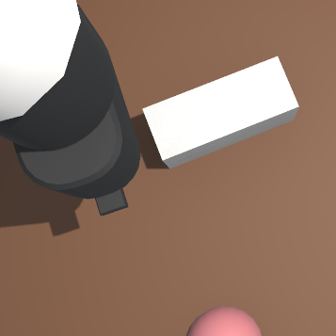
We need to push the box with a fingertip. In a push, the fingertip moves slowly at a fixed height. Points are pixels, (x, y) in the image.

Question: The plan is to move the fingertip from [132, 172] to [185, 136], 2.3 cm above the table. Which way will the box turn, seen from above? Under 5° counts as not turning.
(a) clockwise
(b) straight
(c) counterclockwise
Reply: b
